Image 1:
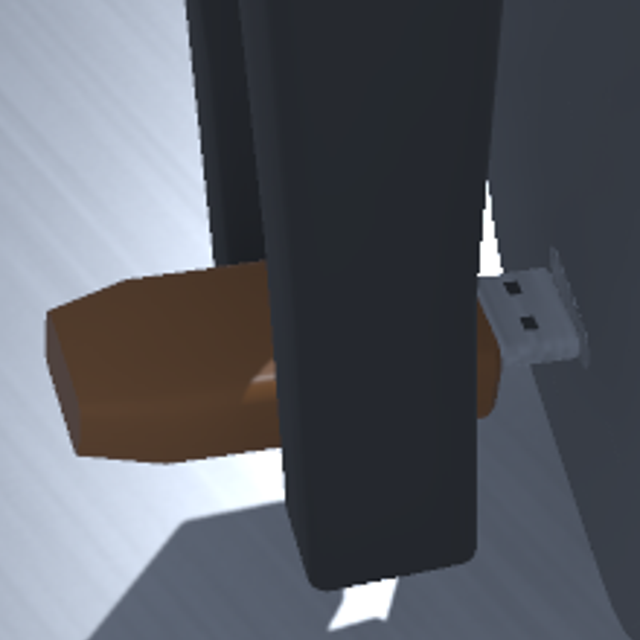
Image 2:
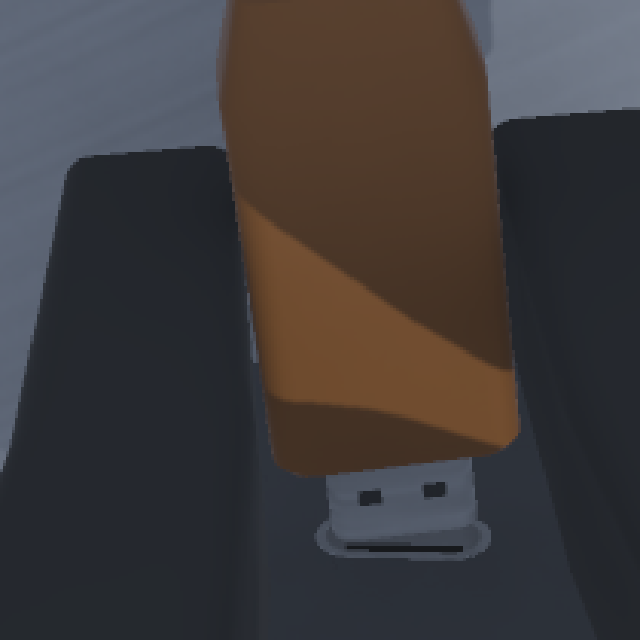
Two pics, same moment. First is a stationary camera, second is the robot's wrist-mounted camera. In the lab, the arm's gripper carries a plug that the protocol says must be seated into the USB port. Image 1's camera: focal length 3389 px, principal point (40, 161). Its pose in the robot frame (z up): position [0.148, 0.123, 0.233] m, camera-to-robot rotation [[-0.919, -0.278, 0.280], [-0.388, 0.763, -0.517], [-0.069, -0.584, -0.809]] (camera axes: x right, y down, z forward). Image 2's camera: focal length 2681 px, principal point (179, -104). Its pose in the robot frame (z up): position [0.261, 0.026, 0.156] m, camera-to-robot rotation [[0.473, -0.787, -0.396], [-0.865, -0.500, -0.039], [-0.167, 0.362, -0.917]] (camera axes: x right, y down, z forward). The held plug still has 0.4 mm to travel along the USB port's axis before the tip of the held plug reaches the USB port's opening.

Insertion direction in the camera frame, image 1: [0.98, -0.19, 0.06]
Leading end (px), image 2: (405, 523)
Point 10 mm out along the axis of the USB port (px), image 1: (434, 334)
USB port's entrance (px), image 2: (403, 536)
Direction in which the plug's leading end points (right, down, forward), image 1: [0.98, -0.13, 0.18]
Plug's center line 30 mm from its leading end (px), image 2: (351, 83)
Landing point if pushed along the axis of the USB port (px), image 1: (568, 310)
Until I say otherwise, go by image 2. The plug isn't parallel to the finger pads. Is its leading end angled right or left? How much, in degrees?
Right, 3 degrees
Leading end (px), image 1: (562, 312)
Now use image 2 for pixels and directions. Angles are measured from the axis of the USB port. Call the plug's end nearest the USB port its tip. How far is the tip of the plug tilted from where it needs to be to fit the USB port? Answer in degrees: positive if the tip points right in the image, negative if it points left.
+2°
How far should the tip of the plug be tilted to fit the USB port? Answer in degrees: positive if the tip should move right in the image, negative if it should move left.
-2°
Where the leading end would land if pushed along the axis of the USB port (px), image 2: (405, 529)
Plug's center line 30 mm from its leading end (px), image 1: (159, 368)
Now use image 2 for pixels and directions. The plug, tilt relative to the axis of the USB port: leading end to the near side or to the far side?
Far side
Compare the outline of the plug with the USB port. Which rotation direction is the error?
Counterclockwise
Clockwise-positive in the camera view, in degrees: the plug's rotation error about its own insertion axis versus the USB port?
-11°
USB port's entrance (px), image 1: (569, 306)
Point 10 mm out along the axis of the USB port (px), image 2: (392, 384)
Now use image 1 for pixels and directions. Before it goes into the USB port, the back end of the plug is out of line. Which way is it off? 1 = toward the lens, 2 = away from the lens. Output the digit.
1
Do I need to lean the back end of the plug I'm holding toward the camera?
No.
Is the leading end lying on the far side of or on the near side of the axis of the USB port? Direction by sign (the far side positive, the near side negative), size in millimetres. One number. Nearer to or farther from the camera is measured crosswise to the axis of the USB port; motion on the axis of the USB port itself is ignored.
1
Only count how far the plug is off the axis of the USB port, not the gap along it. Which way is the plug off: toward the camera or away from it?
Away from the camera, 1 mm.
